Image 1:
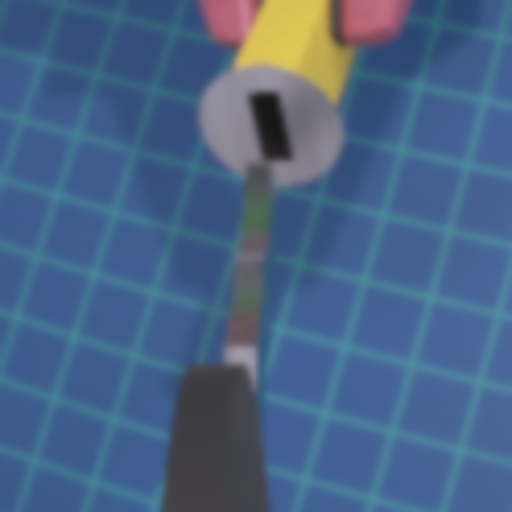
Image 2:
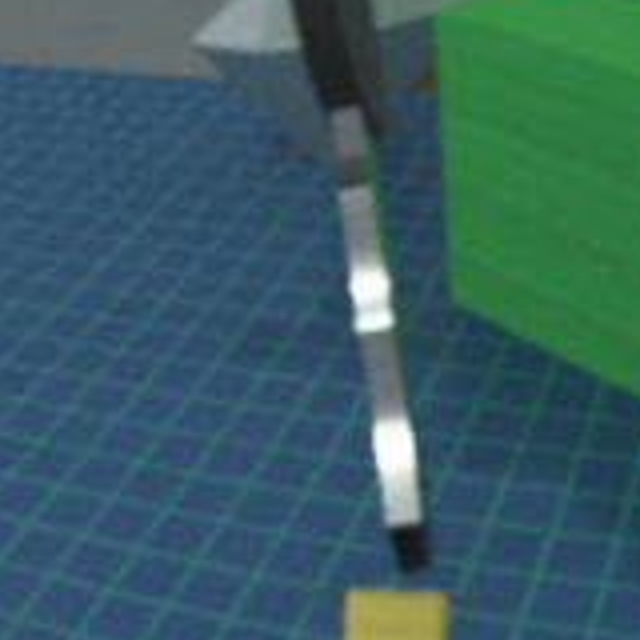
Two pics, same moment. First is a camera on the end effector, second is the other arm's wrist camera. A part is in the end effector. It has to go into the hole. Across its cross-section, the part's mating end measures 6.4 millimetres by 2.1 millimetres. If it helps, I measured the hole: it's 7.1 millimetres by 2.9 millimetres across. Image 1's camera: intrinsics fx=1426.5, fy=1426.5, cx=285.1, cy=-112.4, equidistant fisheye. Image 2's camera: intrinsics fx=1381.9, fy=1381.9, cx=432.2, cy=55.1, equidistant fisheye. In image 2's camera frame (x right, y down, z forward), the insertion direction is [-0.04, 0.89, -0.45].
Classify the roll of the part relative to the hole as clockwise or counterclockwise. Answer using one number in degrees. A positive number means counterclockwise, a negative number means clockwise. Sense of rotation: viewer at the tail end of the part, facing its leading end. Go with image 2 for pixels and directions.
-6

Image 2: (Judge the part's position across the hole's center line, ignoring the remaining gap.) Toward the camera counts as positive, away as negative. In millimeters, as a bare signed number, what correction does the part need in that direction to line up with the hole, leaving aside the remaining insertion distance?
3.2

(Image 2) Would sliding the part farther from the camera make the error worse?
Yes

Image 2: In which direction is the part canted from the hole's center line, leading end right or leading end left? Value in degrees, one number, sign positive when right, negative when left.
+11

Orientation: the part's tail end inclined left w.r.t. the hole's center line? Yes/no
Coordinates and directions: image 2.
Yes
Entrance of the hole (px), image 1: (270, 126)
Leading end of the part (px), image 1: (263, 171)
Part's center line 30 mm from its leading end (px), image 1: (241, 418)
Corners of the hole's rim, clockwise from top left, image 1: (246, 91), (279, 90), (294, 160), (262, 160)
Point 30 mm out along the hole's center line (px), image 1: (169, 370)
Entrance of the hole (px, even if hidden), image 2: (400, 598)
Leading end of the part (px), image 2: (417, 572)
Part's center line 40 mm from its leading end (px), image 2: (338, 30)
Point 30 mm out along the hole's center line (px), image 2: (421, 157)
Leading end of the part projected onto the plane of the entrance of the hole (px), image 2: (415, 602)
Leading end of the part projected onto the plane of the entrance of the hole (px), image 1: (268, 158)

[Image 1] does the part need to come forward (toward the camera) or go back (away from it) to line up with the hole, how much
forward, 3.3 mm

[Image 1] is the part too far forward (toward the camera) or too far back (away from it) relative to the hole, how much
too far back, 3.3 mm
